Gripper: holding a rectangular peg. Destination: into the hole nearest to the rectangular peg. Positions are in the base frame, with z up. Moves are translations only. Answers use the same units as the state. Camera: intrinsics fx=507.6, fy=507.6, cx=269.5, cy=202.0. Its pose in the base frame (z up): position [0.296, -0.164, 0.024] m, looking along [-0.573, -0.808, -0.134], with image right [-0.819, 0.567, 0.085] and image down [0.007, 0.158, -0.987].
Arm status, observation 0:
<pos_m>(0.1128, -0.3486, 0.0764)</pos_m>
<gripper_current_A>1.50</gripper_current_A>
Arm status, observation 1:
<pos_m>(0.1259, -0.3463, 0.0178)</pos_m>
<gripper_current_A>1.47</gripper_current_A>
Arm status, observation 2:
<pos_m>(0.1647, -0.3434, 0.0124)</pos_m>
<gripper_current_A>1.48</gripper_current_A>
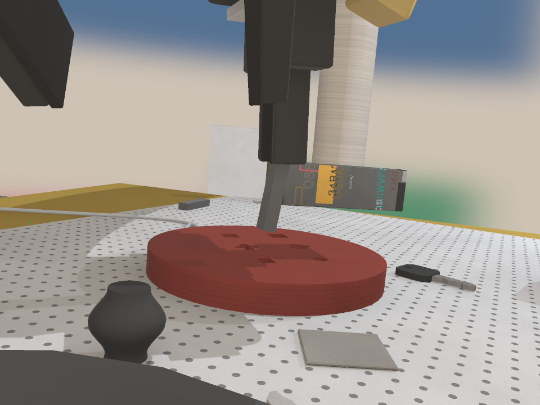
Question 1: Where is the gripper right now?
(0.1647, -0.3434, 0.0124)
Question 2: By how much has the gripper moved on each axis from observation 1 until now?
(0.0388, 0.0029, -0.0054)
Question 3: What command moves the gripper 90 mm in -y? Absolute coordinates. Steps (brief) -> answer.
Now at (0.1647, -0.3434, 0.0124)
Move by (0.0000, -0.0900, 0.0000)
x: 0.1647 + 0.0000 = 0.1647
y: -0.3434 - 0.0900 = -0.4334
z: 0.0124 + 0.0000 = 0.0124
=> (0.1647, -0.4334, 0.0124)
